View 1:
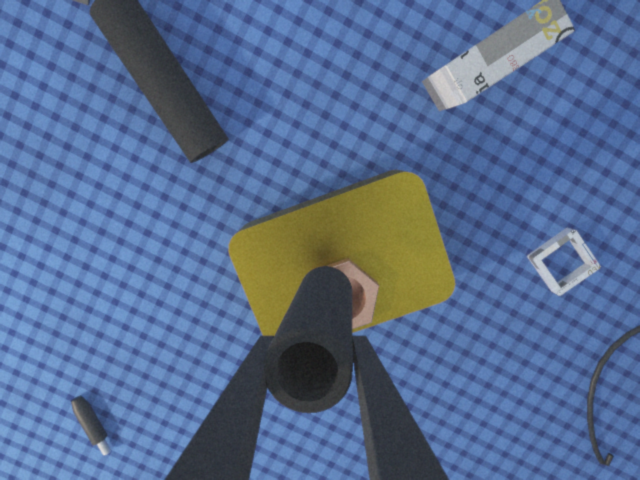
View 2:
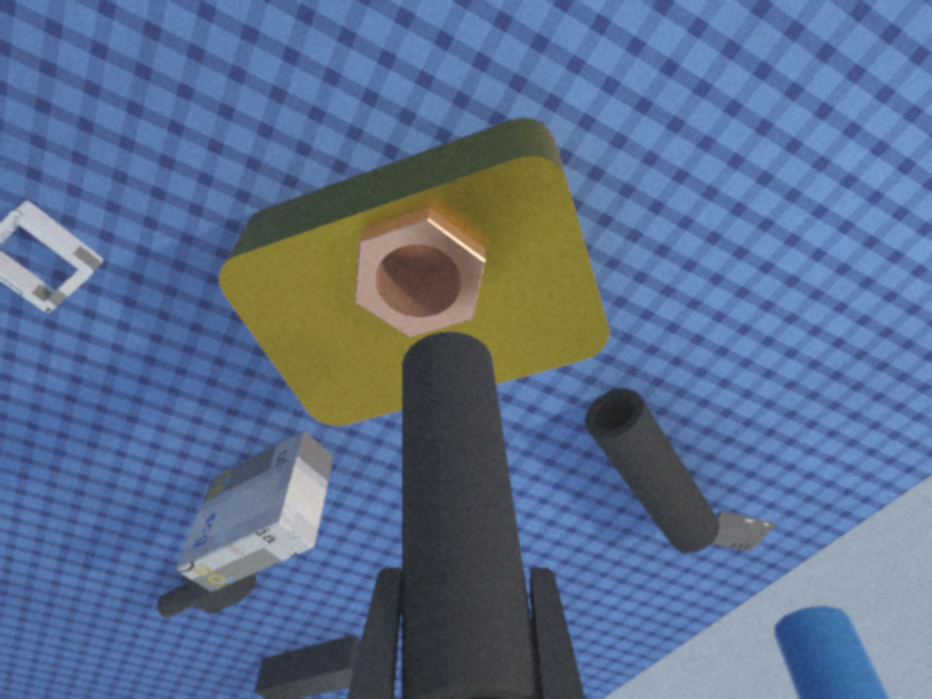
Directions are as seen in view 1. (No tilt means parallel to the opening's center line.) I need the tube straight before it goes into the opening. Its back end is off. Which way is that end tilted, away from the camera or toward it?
Toward the camera.
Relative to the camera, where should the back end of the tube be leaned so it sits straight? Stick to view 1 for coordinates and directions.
Away from the camera
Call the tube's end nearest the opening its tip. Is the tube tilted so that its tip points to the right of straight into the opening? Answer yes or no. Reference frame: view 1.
yes
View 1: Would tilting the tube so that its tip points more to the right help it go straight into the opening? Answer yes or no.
no
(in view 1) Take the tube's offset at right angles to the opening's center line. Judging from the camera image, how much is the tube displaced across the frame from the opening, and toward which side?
8.0 mm toward the left
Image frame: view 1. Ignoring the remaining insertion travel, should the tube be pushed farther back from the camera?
Yes.
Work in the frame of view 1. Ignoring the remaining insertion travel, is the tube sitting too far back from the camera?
No.
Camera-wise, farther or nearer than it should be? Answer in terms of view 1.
Nearer
